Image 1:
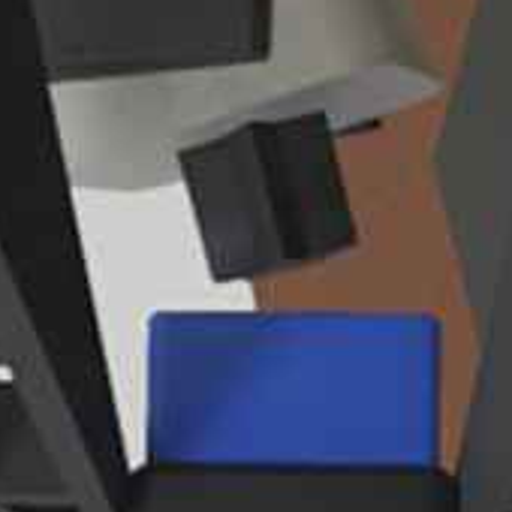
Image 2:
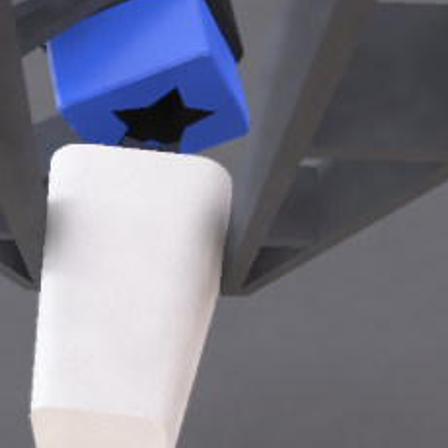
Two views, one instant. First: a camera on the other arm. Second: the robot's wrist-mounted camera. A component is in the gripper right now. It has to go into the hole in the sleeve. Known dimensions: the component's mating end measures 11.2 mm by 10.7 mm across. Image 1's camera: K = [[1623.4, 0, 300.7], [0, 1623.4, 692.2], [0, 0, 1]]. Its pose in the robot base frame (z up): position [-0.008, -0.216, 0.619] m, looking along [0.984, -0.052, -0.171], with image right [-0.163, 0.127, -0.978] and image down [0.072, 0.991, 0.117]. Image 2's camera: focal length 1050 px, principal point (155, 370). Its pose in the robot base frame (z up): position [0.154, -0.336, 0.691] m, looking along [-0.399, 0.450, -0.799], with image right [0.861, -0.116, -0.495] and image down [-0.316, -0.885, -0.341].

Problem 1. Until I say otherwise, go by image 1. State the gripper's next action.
Swing the component's back end 16 degrees to the right and 14 degrees away from the viewer, pivoting on its tip. Roll it 21 degrees anticlockwise, as seen from its back end. Shift the component 1 mm to the right and 2 mm away from the viewer. Then guide it straight in.
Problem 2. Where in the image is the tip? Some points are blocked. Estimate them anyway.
(286, 267)
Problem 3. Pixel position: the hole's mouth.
(293, 350)
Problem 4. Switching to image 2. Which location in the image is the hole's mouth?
(159, 122)
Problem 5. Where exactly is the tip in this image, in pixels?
(152, 163)
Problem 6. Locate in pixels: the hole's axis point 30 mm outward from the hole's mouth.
(207, 339)
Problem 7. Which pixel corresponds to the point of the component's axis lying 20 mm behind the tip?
(128, 295)
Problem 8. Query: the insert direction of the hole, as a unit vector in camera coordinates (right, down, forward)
[-0.19, -0.92, 0.33]
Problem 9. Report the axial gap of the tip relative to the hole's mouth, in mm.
6
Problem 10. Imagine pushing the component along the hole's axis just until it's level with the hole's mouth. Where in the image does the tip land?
(144, 124)
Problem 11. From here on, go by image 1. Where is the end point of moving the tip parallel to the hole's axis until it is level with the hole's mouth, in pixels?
(285, 343)
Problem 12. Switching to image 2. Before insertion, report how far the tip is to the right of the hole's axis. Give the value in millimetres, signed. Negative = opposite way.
-2
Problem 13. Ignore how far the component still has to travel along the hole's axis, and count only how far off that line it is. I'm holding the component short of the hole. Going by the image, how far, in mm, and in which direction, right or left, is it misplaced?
2 mm, left
